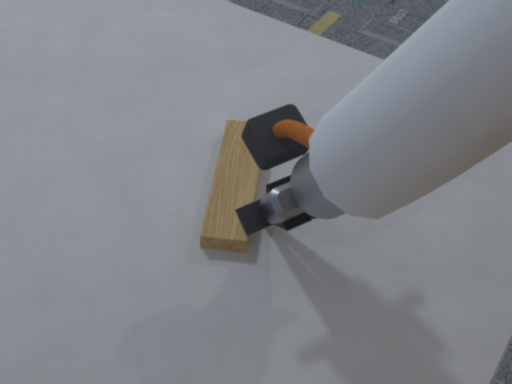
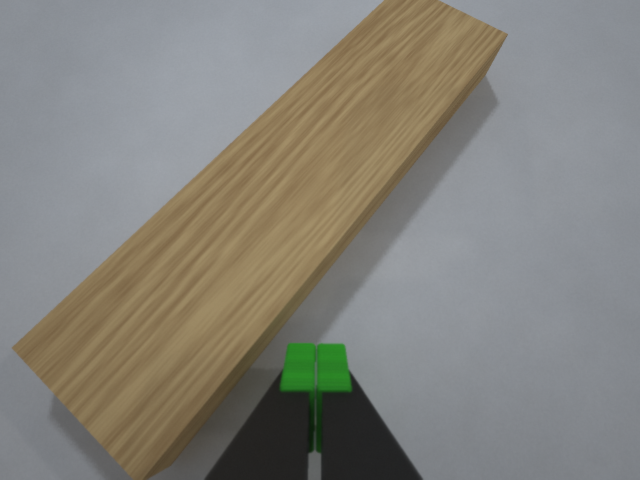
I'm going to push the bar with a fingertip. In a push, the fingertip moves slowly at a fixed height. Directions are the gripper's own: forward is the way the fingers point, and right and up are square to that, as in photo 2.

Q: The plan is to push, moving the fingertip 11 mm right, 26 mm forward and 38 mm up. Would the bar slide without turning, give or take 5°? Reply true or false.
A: true

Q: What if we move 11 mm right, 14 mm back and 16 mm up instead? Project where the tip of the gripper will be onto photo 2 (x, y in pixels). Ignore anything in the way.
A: (370, 342)
